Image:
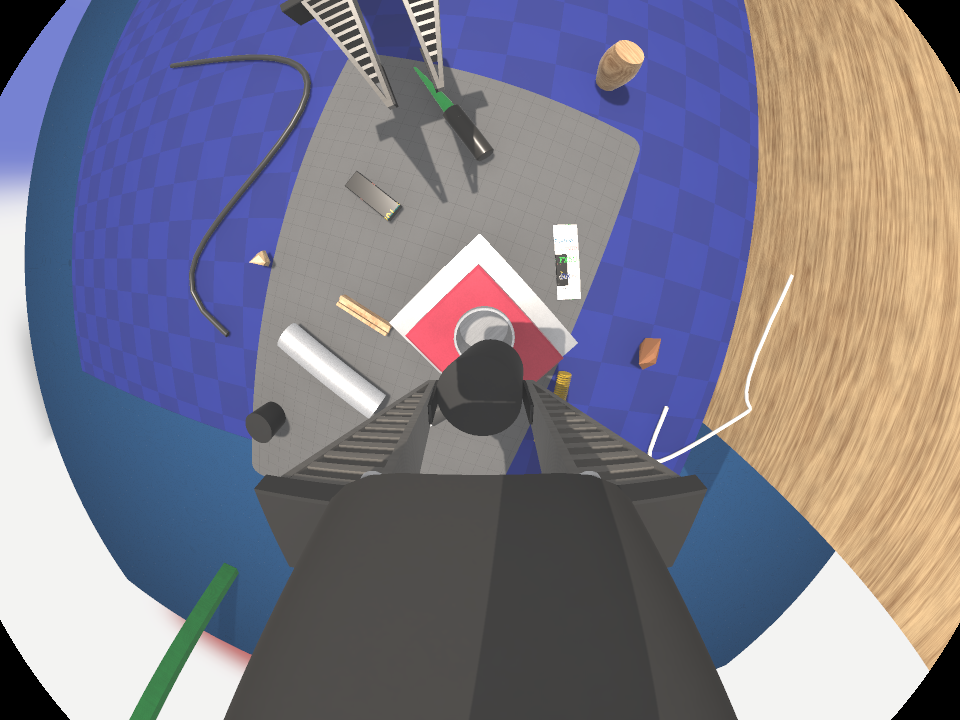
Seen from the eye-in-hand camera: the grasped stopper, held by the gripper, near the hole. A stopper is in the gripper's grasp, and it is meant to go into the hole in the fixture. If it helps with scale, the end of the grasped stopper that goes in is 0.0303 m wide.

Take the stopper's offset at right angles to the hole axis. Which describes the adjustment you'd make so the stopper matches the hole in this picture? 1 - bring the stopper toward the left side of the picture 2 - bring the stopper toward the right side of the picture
1

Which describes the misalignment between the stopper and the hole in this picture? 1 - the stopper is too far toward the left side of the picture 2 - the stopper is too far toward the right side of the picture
2

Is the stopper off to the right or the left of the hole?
It's off to the right.

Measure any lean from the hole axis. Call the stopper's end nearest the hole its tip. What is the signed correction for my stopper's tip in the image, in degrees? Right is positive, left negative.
-11°

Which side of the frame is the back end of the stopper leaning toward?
Left

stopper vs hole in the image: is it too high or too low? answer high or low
low

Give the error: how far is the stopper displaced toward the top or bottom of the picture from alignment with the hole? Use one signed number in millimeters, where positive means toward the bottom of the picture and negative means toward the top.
+6 mm

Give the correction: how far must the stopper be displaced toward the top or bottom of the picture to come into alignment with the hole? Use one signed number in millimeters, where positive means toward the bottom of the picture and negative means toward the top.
-6 mm
